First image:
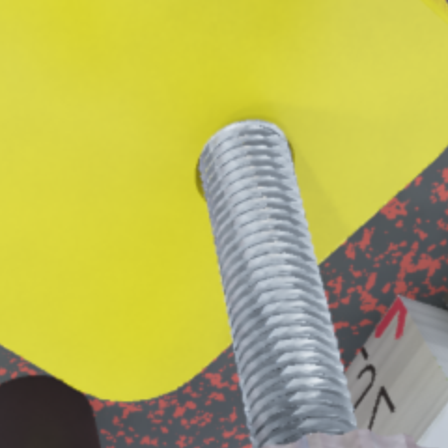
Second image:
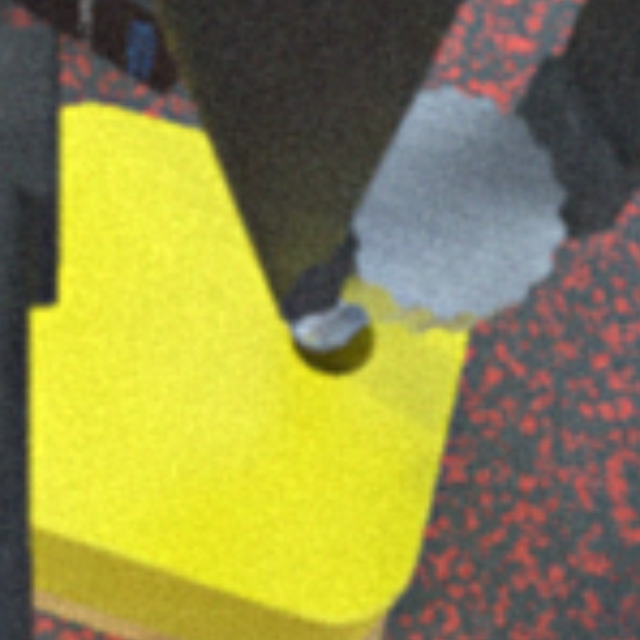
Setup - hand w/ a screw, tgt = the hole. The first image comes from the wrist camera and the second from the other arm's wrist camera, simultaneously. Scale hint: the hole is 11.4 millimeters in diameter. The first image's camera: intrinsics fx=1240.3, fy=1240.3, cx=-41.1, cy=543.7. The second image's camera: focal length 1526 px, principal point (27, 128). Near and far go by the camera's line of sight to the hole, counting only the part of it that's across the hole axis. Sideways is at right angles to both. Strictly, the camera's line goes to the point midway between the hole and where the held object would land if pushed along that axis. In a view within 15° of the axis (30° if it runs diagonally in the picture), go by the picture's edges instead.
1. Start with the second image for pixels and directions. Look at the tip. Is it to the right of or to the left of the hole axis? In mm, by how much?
left, 2.8 mm
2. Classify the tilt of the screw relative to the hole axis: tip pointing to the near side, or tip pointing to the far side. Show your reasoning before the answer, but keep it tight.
Tip at (318, 312)
50 mm back along its center line: (428, 214)
If it were straight, that would be at (379, 133)
The difference has a component of 56.3 px to the near side
At about 8.42 px/mm, that's 56.3 / 8.42 = 6.7 mm
Its back end leans asin(6.7 / 50) = 8° that way, so its tip points to the far side
Final answer: far side
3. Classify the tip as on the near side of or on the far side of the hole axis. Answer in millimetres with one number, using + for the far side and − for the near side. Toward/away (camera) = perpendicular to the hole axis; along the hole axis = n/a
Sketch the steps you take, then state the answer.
The second image: tip at (318, 312), hole at (332, 336)
The first image: tip at (243, 152), hole at (244, 169)
Let g be the gap along the axis, d the offset away from the second image's camera, and s the offset to the right in the second image
s ≈ -2.8 mm
In the second image it looks 2.3 mm out along the axis: 0.39 g + 0.92 d + 0.02 s = 2.3
In the first image it looks -1.8 mm out along the axis: 0.54 g - 0.38 d + 0.75 s = -1.8
Solving: g = 1.8 mm, d = 1.8 mm
Final answer: 1.8
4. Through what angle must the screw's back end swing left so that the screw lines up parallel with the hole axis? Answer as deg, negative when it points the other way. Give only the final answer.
8
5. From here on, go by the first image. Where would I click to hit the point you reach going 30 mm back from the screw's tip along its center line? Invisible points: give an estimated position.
(287, 361)
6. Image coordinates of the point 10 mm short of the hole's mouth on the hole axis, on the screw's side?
(259, 218)
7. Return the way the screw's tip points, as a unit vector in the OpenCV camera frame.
[-0.03, -0.85, 0.52]
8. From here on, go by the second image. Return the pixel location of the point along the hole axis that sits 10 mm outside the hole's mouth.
(343, 308)
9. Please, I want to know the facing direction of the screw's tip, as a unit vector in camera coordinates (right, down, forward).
[-0.04, 0.32, 0.95]
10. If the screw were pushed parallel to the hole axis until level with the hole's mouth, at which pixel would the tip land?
(316, 317)
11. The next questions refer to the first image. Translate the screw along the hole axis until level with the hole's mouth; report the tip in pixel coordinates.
(240, 144)
